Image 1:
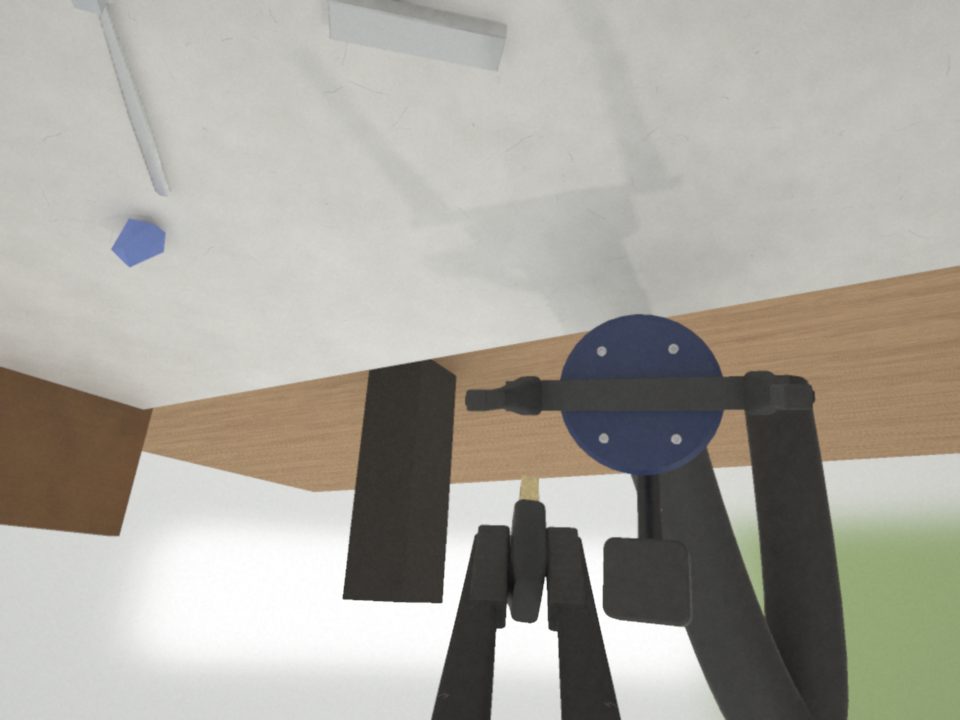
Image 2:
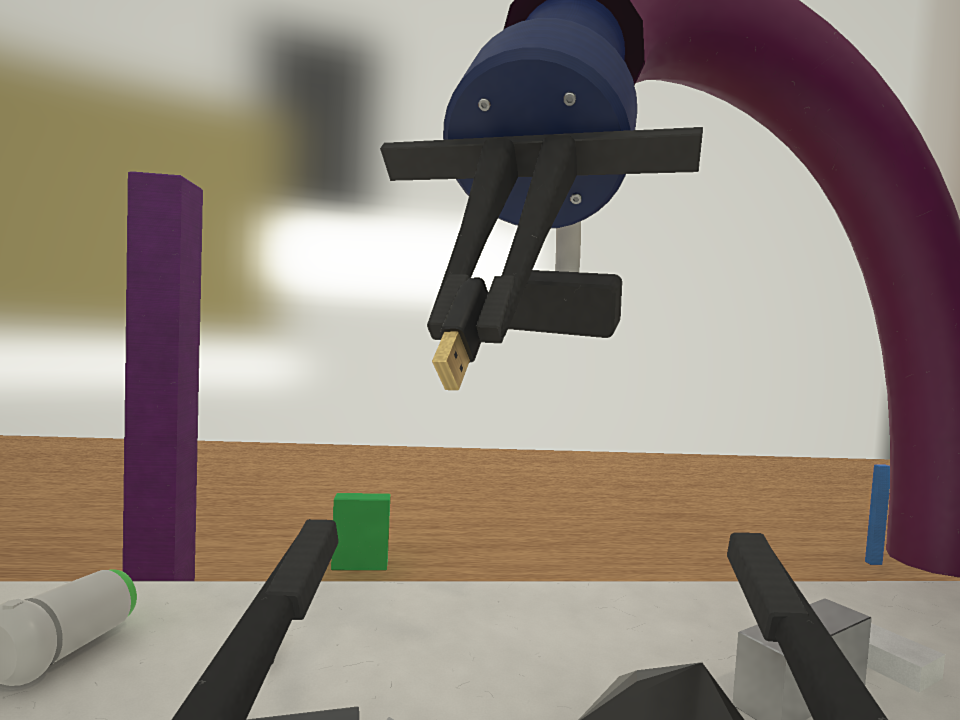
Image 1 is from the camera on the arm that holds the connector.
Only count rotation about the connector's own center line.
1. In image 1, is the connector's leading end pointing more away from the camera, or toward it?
away

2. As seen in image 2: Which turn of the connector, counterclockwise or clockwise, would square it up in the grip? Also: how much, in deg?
clockwise, 6°

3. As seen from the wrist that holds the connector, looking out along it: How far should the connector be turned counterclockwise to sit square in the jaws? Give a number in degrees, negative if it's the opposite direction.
6

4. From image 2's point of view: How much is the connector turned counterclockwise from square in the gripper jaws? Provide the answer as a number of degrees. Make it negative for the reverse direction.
6
